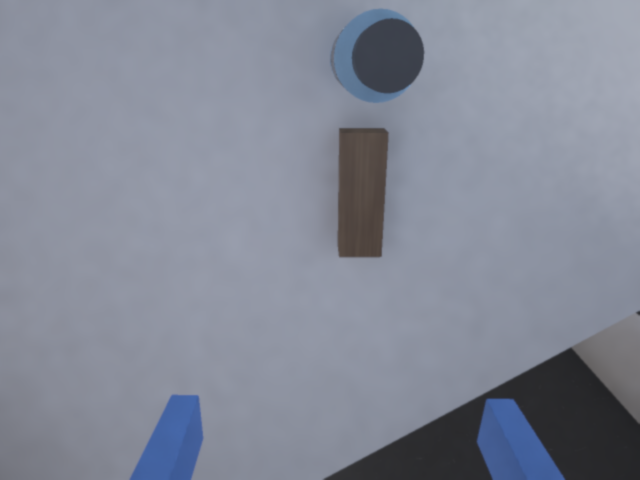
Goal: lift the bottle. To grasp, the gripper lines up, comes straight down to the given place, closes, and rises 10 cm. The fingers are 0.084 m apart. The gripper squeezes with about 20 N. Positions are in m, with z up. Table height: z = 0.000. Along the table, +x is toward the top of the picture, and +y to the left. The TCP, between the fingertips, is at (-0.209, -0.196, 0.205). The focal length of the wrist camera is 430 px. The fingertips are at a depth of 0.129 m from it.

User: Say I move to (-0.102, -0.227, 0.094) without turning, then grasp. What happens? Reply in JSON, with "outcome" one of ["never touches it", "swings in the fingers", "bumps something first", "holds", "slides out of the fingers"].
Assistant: {"outcome": "holds"}
